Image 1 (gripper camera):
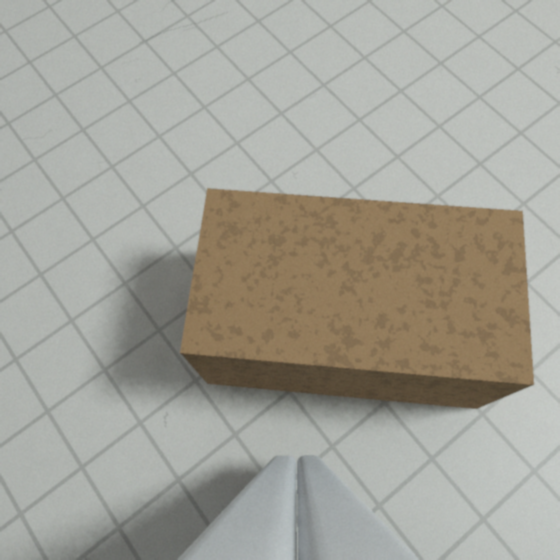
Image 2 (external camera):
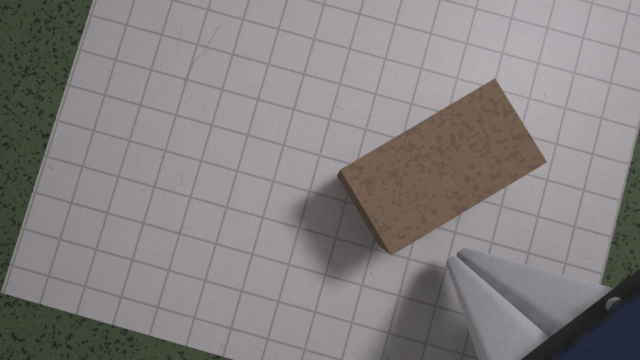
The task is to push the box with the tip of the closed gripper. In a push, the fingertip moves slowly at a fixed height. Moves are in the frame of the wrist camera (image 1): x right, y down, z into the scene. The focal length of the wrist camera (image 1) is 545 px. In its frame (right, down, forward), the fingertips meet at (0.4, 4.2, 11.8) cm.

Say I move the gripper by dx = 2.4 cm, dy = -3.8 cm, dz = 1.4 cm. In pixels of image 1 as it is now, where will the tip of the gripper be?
(395, 295)

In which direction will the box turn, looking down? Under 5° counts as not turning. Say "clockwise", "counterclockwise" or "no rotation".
counterclockwise
